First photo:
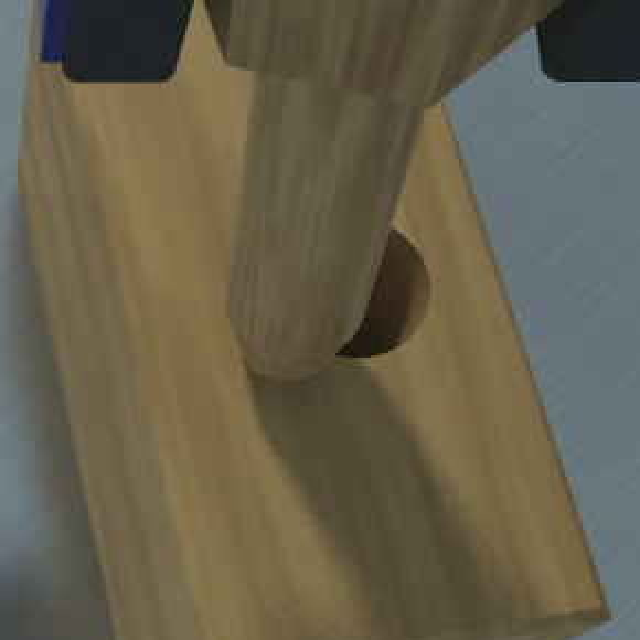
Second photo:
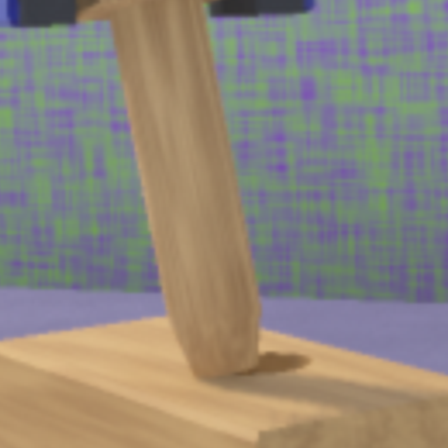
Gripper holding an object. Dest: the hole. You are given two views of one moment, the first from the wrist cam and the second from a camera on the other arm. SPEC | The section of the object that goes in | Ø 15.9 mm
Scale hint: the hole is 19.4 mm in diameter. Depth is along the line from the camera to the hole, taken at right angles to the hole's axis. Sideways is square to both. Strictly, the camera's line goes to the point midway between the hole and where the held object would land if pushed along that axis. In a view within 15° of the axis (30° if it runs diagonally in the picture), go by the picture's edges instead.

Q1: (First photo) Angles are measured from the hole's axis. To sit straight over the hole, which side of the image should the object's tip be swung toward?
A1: Left

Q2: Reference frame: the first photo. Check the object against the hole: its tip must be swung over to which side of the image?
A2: Left

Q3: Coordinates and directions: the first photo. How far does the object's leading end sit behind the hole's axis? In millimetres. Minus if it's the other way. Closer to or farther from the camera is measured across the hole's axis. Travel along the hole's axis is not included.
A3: -11.5

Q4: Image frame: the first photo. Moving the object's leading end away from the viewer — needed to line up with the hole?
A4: yes

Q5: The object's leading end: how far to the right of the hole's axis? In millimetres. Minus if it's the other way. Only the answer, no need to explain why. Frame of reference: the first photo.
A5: -3.2

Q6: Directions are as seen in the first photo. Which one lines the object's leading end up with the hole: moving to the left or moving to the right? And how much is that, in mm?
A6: 3.2 mm right

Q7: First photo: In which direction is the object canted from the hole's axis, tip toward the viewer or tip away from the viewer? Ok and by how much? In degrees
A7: 4° toward

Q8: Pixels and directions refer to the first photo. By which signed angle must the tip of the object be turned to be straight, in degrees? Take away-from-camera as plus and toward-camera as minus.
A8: +4°
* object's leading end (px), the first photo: (284, 341)
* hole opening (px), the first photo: (350, 284)
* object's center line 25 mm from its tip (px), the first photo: (310, 221)
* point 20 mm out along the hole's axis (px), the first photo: (397, 207)
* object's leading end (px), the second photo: (226, 371)
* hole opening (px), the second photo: (257, 363)
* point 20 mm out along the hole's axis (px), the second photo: (252, 250)
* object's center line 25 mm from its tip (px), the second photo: (198, 226)
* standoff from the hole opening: 1.1 mm
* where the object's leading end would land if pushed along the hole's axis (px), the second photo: (226, 377)
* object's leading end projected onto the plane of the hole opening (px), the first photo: (283, 345)
